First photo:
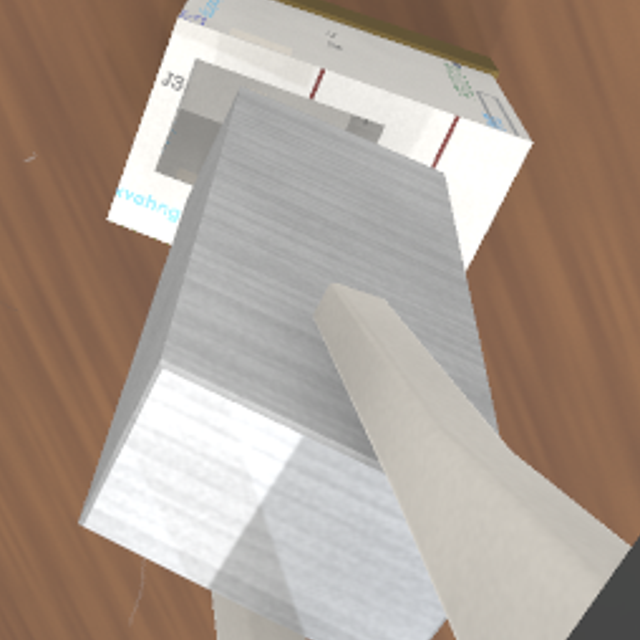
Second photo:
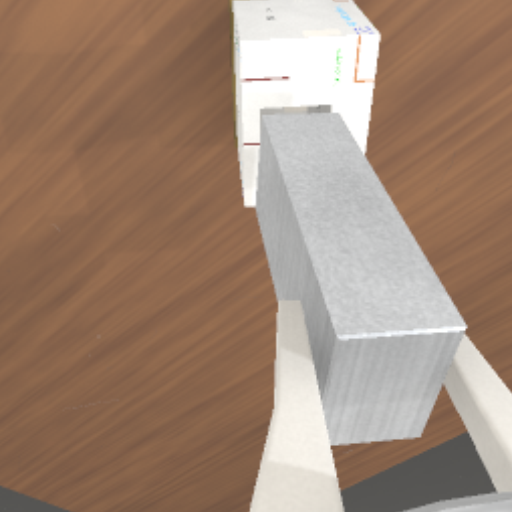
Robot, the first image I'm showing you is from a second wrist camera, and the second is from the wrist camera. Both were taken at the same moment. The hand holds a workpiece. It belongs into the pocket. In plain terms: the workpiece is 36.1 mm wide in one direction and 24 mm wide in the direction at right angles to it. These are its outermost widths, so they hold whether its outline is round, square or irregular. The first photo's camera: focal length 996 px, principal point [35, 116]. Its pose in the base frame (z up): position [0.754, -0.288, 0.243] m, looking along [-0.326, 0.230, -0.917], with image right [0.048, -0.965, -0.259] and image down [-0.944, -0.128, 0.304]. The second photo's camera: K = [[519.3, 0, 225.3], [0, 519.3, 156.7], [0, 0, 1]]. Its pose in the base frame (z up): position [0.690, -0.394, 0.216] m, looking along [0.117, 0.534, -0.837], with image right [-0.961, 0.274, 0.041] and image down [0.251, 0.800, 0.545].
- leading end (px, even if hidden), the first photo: [310, 185]
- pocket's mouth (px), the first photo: [265, 149]
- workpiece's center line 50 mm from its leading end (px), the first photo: [296, 349]
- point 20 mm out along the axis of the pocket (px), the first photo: [259, 188]
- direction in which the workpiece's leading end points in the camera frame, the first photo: [0.28, -0.36, 0.89]
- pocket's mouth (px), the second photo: [294, 151]
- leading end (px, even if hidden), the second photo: [294, 161]
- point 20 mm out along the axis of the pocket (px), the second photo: [303, 184]
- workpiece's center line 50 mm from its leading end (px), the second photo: [338, 274]
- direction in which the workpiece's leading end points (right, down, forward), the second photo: [-0.10, -0.55, 0.83]
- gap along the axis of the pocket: 18 mm
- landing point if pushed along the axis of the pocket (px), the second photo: [286, 133]
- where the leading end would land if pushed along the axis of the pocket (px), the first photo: [310, 150]
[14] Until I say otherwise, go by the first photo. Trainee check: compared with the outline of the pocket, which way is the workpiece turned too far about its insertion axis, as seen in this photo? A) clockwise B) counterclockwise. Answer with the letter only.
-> A
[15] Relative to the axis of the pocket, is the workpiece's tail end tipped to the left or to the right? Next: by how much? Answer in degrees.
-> left, 1.3°
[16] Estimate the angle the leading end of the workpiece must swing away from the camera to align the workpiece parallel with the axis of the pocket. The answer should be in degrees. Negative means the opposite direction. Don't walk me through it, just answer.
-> 3.3
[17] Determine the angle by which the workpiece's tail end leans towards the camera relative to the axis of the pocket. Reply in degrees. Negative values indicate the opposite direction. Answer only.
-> -3.3
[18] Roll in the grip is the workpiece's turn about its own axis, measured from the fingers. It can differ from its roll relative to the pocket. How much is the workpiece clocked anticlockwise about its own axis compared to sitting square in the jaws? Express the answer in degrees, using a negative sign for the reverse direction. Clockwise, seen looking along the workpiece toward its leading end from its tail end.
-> -0.6
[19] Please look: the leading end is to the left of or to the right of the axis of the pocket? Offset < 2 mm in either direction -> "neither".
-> right
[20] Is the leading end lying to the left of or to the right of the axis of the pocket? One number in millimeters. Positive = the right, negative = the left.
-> 8
